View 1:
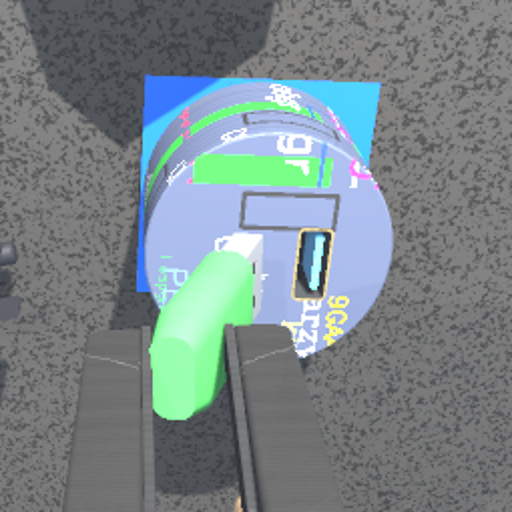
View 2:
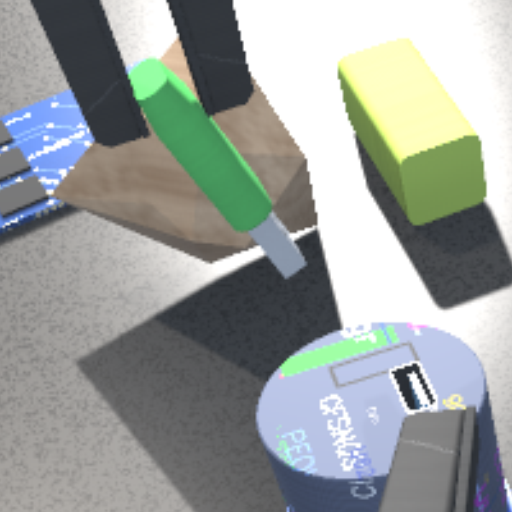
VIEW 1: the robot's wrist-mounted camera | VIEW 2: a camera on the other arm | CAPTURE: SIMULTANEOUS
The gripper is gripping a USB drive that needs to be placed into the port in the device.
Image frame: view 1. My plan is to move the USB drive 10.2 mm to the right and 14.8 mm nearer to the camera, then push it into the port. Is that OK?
Not yet. That move goes the wrong way. Tilt the USB drive's tail end 17° to the right and 8° further from the camera, pivoting on its tip. Roll it 5° clockwise, as seen from its tail end. Shift the USB drive 10.2 mm to the right and 14.8 mm further from the camera. Then slide it straight in.
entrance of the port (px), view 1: (312, 265)
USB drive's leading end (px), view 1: (247, 271)
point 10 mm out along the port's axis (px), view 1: (320, 288)
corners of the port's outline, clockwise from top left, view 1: (301, 230), (332, 231), (322, 298), (293, 297)
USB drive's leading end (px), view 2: (287, 255)
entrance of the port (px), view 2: (413, 387)
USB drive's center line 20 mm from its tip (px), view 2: (219, 169)
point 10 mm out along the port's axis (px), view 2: (403, 346)
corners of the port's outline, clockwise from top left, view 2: (391, 371), (417, 362), (436, 403), (409, 412)
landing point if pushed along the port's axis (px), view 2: (325, 377)
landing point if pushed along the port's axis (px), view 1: (234, 206)
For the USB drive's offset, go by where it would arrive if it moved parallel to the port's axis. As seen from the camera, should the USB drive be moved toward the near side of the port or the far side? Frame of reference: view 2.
near
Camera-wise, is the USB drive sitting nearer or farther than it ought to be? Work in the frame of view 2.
farther
